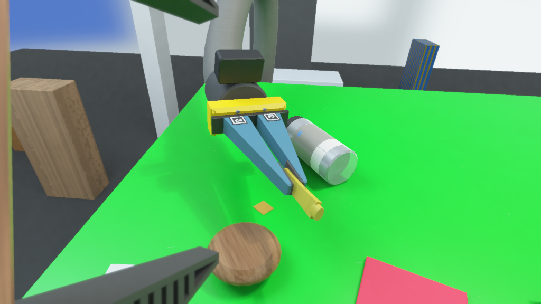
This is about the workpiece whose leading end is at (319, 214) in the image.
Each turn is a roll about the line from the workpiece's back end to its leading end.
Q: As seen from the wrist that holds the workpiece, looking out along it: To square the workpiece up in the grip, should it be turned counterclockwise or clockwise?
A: Clockwise

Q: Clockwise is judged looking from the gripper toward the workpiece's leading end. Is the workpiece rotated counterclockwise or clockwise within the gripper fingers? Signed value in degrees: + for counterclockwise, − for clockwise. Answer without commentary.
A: 19

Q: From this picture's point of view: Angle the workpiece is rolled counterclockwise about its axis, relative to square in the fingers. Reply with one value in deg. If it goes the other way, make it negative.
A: -19
